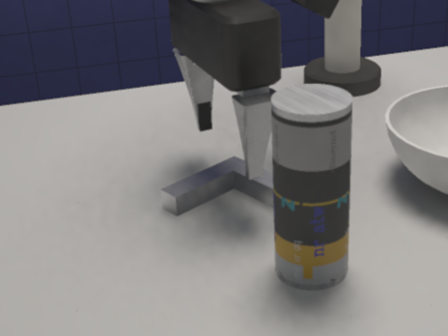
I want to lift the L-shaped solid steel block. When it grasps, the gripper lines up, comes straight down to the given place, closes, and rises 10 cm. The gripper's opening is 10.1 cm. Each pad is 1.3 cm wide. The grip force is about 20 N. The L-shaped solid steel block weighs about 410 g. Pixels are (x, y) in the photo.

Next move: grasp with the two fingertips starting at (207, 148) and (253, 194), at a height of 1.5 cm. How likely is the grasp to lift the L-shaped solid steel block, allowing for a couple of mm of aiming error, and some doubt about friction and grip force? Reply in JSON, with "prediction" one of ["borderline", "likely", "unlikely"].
{"prediction": "borderline"}
